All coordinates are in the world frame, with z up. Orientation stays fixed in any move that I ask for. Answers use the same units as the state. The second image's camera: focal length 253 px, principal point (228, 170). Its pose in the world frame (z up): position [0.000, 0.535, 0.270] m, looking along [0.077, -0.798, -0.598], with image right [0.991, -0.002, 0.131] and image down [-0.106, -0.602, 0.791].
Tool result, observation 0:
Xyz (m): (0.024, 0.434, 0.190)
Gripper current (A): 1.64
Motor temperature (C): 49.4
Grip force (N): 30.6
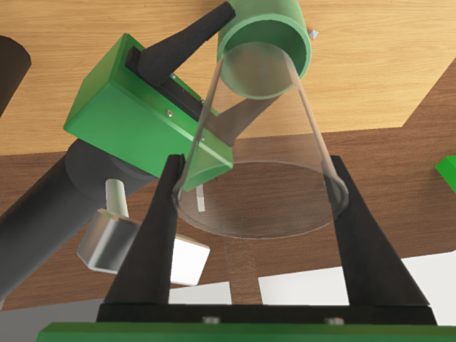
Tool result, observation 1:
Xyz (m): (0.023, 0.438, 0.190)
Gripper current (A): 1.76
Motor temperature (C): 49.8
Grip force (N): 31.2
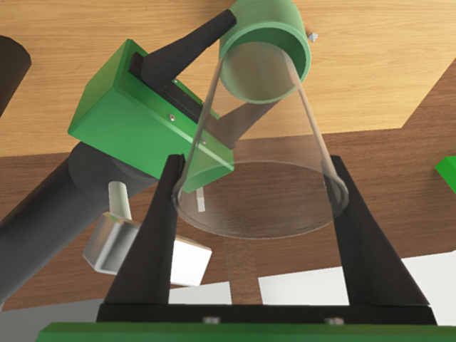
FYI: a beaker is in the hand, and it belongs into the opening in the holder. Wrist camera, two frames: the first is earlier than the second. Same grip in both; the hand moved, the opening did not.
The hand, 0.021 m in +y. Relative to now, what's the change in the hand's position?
(0.000, 0.021, 0.000)
